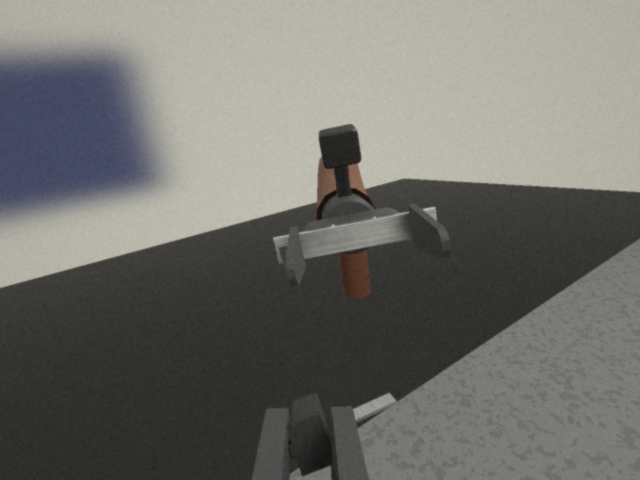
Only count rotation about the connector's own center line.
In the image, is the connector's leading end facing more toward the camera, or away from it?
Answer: Away
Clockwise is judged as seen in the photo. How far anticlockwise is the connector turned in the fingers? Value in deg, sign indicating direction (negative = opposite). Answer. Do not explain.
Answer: +18
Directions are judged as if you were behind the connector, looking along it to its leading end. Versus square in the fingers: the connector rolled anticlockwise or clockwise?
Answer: Anticlockwise
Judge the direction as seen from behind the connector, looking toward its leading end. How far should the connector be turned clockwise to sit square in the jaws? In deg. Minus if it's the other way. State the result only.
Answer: +18
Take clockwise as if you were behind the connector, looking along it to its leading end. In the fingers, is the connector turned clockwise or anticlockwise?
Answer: Anticlockwise
